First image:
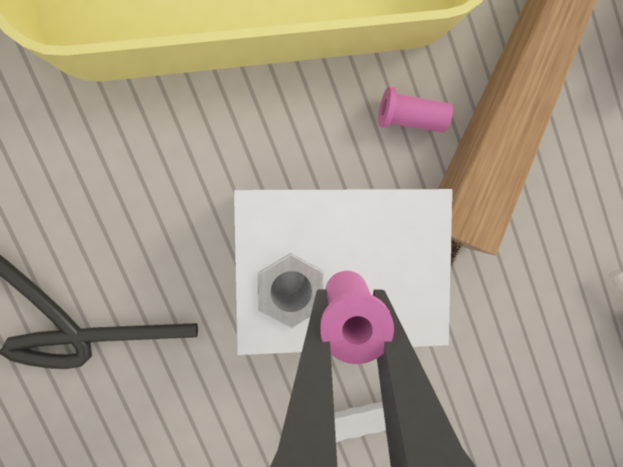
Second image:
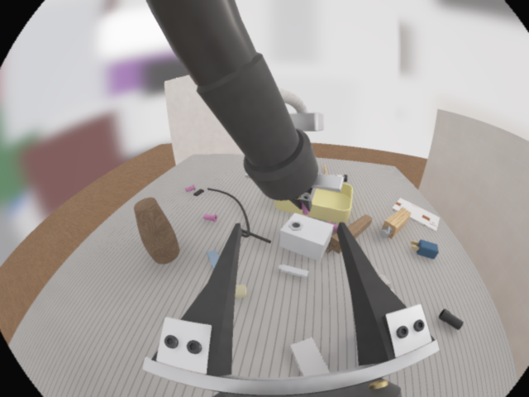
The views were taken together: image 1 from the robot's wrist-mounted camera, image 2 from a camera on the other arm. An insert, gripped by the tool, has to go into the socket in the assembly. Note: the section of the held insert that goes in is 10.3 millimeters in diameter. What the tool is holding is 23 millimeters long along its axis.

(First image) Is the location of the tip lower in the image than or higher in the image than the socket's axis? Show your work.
Tip at (346, 291), socket at (291, 291)
Gap along the axis ≈ 23.3 mm
Pushed straight in, it lands at (331, 273)
Its miss has a component of 16.9 px toward the top of the picture
Scale that way ≈ 3.36 px/mm
Offset = 16.9 / 3.36 = 5.0 mm
Answer: Higher

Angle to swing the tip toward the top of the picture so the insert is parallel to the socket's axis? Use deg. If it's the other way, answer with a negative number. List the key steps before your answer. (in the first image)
Tip at (346, 291)
20 mm back along its center line: (355, 324)
If it were straight, that would be at (366, 313)
The difference has a component of 10.9 px toward the bottom of the picture
At about 4.97 px/mm, that's 10.9 / 4.97 = 2.2 mm
Its tail end leans asin(2.2 / 20) = 6° that way, so its tip points toward the top of the picture
Answer: -6

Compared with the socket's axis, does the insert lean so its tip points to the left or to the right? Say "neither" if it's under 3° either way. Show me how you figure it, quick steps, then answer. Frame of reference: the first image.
Tip at (346, 291)
20 mm back along its center line: (355, 324)
If it were straight, that would be at (366, 313)
The difference has a component of 10.2 px to the left
At about 4.98 px/mm, that's 10.2 / 4.98 = 2.0 mm
Its tail end leans asin(2.0 / 20) = 6° that way, so its tip points to the right
Answer: Right
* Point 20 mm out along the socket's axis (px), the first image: (297, 309)
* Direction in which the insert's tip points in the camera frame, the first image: [-0.01, -0.20, 0.98]
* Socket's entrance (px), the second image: (296, 225)
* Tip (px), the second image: (306, 212)
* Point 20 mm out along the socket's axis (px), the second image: (296, 214)
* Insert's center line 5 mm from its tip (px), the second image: (306, 209)
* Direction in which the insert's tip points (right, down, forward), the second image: [0.15, 0.82, 0.55]
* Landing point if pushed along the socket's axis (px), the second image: (304, 225)

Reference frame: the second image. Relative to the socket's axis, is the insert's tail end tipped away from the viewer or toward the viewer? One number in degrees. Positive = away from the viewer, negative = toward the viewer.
-4

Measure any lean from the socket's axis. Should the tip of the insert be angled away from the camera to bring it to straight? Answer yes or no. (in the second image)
no
